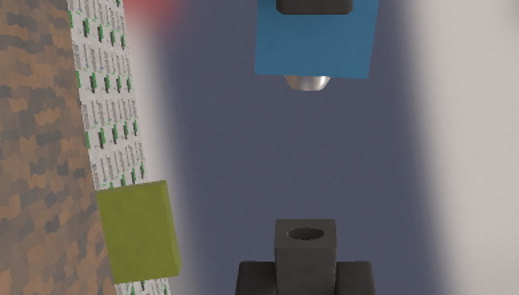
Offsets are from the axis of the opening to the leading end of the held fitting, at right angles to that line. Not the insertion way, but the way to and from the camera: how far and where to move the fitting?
5.4 mm farther from the camera

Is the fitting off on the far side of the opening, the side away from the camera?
No

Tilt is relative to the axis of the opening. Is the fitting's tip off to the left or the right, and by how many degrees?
The left, 4.4°
